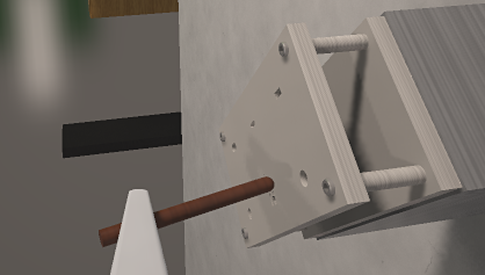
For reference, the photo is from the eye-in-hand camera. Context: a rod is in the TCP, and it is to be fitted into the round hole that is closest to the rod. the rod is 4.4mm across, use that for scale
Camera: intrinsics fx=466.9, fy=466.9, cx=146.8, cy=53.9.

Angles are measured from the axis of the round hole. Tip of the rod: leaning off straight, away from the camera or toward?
Away
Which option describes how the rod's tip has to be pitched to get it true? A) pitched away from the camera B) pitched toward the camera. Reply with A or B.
B
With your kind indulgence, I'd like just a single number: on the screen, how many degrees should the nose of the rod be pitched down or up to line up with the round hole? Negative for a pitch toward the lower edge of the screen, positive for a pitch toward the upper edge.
-9°
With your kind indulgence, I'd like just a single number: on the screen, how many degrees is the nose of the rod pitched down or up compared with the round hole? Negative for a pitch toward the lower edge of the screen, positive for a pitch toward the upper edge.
+9°
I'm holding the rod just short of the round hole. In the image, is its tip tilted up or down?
Up
